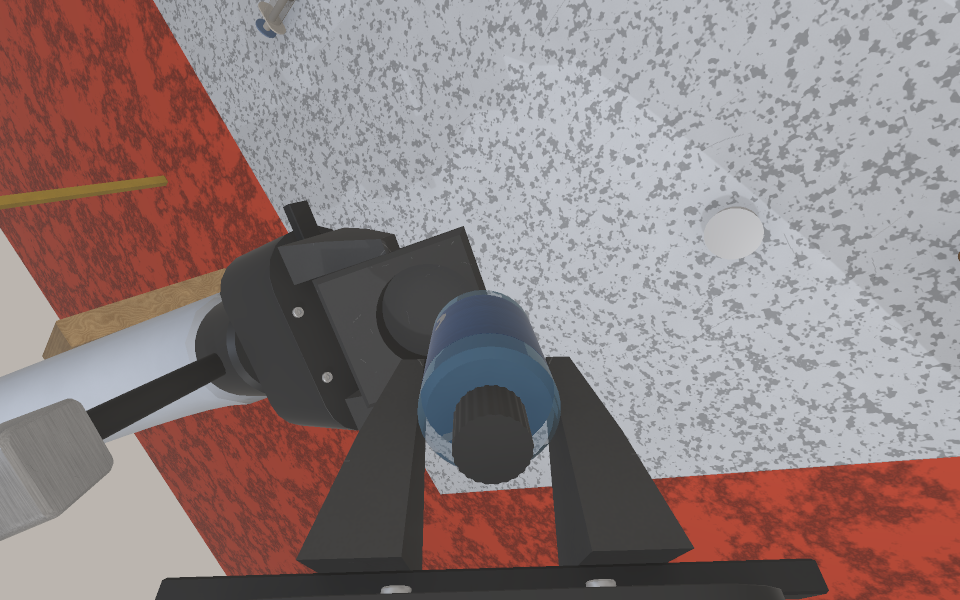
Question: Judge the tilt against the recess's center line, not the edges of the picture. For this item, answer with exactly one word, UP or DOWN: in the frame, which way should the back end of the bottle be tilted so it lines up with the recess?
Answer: UP
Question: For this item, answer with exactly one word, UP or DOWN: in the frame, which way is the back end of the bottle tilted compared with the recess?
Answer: DOWN
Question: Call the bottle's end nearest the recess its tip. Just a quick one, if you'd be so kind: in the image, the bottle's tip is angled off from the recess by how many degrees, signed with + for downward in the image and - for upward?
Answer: -6°
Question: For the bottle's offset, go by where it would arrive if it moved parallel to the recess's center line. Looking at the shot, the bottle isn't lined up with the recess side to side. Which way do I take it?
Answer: Left
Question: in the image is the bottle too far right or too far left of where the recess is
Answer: too far right
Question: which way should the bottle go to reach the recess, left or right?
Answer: left
